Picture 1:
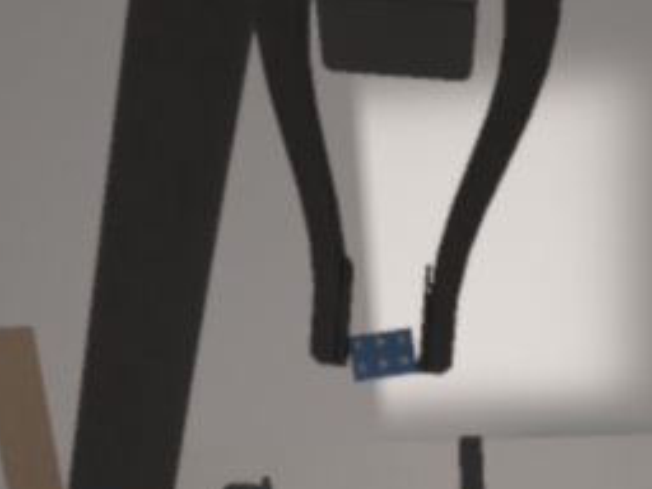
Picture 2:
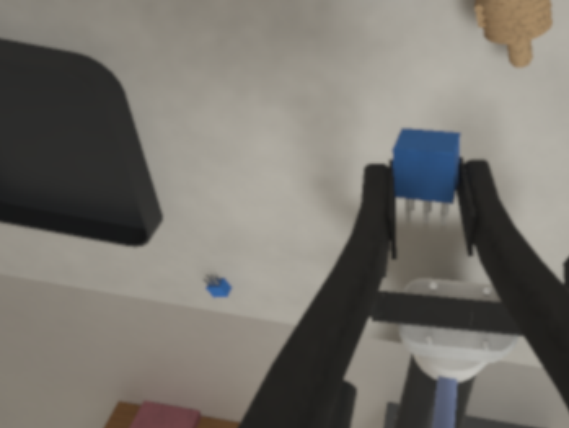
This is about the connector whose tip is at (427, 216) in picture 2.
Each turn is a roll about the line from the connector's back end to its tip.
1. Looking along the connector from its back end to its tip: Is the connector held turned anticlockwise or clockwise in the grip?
clockwise

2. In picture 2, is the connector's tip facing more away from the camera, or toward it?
away

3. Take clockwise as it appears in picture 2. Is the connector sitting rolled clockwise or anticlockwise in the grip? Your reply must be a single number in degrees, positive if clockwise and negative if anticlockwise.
13

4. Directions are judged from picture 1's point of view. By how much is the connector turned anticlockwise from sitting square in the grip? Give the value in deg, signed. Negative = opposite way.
13
